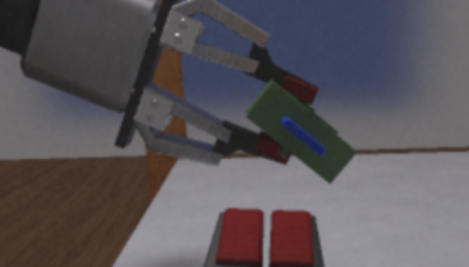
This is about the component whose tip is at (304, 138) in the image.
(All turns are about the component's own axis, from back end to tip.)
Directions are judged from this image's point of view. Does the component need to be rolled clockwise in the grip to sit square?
no
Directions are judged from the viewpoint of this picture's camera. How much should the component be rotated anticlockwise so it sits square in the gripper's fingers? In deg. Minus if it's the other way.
+17
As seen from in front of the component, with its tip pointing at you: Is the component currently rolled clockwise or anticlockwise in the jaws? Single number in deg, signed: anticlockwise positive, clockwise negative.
-17
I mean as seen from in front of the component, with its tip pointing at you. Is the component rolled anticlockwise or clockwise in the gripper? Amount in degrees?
clockwise, 17°
